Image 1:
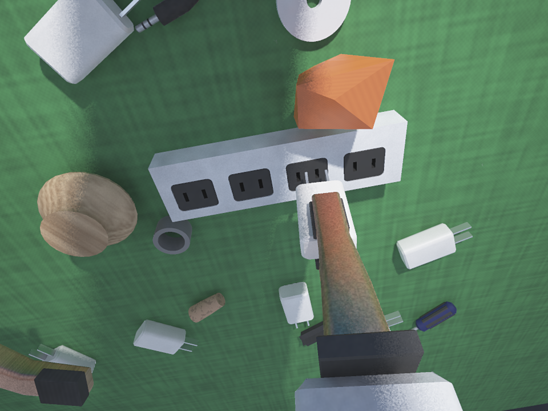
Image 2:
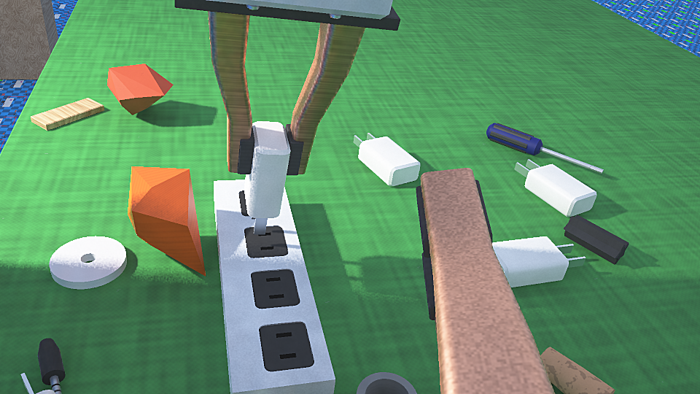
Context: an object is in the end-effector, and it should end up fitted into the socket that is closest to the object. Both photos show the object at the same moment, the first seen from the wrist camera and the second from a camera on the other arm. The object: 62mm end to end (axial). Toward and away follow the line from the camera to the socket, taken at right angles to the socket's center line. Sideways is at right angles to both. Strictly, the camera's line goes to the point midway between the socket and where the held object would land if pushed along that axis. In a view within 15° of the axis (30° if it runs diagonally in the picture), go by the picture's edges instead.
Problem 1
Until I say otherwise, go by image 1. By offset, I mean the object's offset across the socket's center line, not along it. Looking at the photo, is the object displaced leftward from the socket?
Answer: No
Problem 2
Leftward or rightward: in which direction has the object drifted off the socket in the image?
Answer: Rightward
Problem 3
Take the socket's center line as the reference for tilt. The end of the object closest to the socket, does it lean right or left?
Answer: It leans right.
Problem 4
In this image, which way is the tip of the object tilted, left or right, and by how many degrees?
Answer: Right, 7 degrees
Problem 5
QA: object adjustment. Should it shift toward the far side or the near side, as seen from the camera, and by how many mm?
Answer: Far side, 2.9 mm
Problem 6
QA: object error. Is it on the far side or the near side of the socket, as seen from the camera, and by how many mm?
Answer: Near side, 2.9 mm
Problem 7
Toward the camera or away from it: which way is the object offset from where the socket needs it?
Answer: Toward
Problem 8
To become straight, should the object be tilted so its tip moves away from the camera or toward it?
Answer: It should be tilted so its tip moves away from the camera.
